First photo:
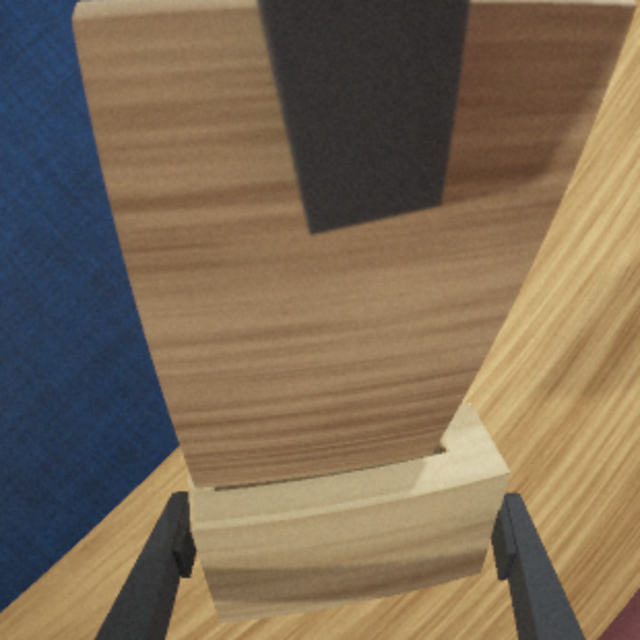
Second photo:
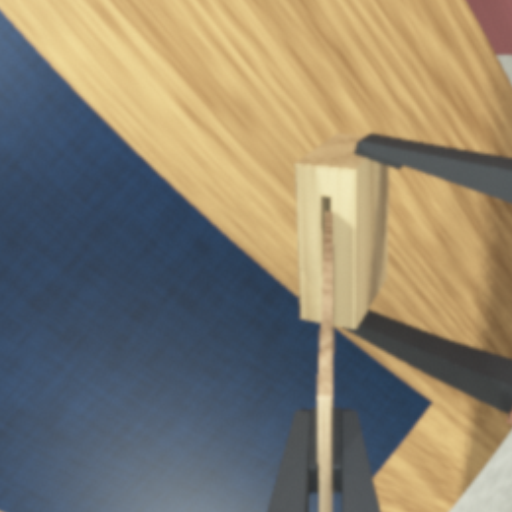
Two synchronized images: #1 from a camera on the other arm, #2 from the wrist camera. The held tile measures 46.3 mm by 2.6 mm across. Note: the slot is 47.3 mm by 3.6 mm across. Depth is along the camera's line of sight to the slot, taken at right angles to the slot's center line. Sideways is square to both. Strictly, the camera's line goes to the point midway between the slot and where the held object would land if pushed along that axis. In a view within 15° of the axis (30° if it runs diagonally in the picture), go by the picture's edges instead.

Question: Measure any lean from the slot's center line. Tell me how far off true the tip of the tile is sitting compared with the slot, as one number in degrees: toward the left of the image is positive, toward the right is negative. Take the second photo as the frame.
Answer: 16°
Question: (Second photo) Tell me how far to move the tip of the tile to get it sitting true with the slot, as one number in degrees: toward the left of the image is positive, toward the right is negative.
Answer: -16°
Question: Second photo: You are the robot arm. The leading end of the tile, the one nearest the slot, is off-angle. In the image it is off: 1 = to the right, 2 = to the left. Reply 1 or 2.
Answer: 2
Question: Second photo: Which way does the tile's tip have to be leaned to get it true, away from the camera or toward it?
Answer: Toward
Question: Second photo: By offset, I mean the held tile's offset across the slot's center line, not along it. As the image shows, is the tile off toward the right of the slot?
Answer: Yes
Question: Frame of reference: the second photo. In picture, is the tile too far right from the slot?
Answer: Yes
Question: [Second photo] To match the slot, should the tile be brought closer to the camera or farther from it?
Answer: Closer
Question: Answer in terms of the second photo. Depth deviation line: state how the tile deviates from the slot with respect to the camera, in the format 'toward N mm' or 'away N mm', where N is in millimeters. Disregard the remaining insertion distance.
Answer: away 2 mm
